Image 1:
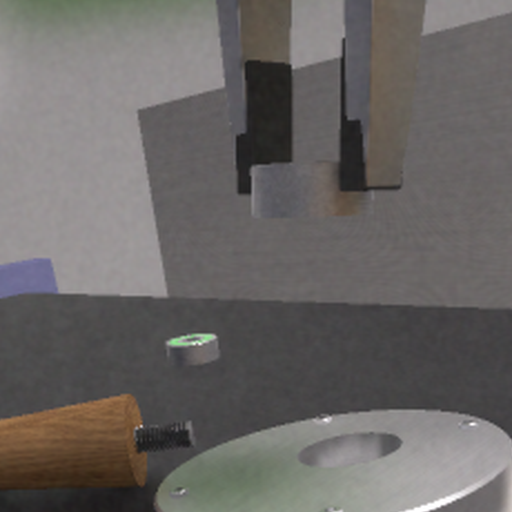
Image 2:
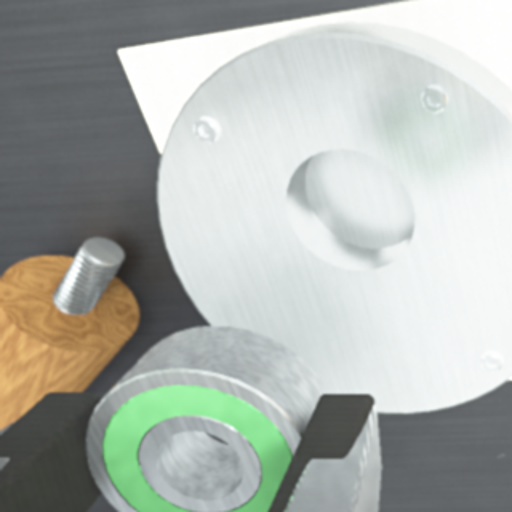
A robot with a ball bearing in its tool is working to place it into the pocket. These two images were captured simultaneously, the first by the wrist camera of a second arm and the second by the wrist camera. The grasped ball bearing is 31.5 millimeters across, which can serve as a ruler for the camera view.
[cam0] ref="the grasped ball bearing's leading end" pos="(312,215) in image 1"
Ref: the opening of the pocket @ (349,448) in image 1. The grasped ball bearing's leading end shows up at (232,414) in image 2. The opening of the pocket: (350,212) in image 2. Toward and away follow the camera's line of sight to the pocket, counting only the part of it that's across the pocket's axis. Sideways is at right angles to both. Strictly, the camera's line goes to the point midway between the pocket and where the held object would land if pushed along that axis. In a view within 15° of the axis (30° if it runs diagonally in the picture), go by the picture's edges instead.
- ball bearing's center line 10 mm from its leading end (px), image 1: (312,172)
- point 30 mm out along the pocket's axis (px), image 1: (334,349)
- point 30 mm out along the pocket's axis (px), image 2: (300,274)
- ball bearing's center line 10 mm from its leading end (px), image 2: (206,457)
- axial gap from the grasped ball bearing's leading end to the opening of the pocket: 66.3 mm
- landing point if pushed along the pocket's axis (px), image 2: (365,229)
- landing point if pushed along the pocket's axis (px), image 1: (346,454)
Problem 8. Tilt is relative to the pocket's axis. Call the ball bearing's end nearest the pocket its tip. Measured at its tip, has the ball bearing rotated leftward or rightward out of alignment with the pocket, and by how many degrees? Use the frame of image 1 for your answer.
Leftward, 9°
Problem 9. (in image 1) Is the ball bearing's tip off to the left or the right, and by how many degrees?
The left, 9°
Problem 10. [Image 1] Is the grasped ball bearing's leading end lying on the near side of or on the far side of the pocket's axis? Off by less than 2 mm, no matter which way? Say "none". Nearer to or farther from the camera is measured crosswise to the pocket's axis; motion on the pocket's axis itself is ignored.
near side
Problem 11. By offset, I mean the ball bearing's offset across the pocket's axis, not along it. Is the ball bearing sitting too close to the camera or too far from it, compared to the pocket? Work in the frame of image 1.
Too close
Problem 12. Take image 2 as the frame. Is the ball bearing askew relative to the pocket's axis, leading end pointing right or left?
left
